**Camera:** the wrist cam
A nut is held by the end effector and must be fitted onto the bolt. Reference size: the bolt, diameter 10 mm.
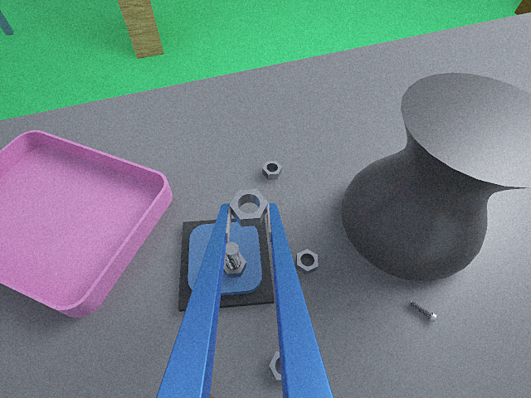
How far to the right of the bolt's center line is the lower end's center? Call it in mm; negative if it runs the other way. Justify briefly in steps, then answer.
Lower end at (249, 211), bolt at (231, 248)
Gap along the axis ≈ 51.4 mm
Pushed straight on, it lands at (250, 254)
Its miss has a component of 18.3 px to the right
Scale that way ≈ 1.55 px/mm
Offset = 18.3 / 1.55 = 11.8 mm
=> 11.8
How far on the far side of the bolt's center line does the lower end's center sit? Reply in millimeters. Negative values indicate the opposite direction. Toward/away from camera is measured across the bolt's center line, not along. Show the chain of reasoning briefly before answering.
Lower end at (249, 211), bolt at (231, 248)
Gap along the axis ≈ 51.4 mm
Pushed straight on, it lands at (250, 254)
Its miss has a component of 7.9 px nearer to the camera
Scale that way ≈ 1.41 px/mm
Offset = 7.9 / 1.41 = 5.6 mm
=> -5.6
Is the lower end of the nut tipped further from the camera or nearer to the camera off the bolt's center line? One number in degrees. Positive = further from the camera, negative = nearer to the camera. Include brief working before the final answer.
Lower end at (249, 211)
10 mm back along its center line: (248, 202)
If it were straight, that would be at (249, 200)
The difference has a component of 1.3 px nearer to the camera
At about 1.74 px/mm, that's 1.3 / 1.74 = 0.7 mm
Its upper end leans asin(0.7 / 10) = 4° that way, so its lower end points further from the camera
=> 4
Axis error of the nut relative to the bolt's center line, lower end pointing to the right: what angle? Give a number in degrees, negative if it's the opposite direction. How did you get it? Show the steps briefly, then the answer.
Lower end at (249, 211)
10 mm back along its center line: (248, 202)
If it were straight, that would be at (249, 200)
The difference has a component of 0.4 px to the left
At about 2.11 px/mm, that's 0.4 / 2.11 = 0.2 mm
Its upper end leans asin(0.2 / 10) = 1° that way, so its lower end points to the right
=> 1
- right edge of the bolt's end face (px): (238, 247)
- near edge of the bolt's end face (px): (231, 254)
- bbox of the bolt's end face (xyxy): [224, 241, 238, 254]
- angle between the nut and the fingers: 61 degrees
